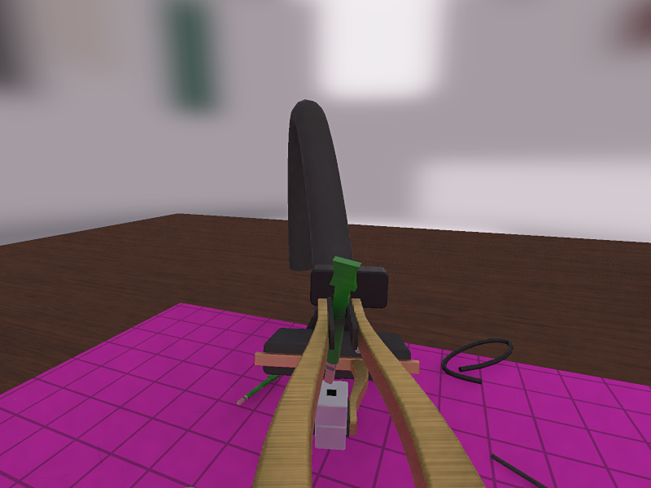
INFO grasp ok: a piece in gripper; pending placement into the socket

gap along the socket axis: 7 mm
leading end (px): (328, 381)
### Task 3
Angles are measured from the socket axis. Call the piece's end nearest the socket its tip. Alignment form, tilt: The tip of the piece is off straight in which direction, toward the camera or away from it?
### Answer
The tip is off straight by 3.4° toward the camera.
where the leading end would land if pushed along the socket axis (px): (328, 392)
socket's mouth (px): (331, 392)
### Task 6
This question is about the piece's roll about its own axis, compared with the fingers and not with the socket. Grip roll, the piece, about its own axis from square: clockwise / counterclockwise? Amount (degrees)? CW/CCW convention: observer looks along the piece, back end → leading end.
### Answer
Unclear from this view: probably between 44.0° clockwise and 11.0° clockwise. A closer look or another angle would help.
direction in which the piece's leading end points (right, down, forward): [-0.10, 0.90, 0.43]
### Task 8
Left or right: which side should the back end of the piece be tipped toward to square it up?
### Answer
Left
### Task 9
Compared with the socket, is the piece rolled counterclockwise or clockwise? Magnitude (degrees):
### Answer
Can't tell exactly from this view: probably between 24.0° clockwise and 9.0° counterclockwise. A closer look or another angle would help.
